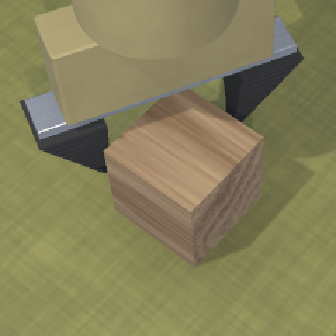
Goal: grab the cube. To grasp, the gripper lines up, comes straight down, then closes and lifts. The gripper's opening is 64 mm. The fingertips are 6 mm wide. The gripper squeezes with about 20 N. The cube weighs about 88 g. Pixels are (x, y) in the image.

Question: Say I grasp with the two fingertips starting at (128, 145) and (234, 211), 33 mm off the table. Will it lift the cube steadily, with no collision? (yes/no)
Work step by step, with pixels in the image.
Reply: Way in: clear.
The fingers overlap it by 19 mm from their tips.
Width at the pads: 52 mm
Once gripped, the pads press on it head-on.
Weight: about 88 g
Center of mass: (186, 174), 6 mm horizontally from the middle of where it's gripped
The pads can hold that.
Answer: yes
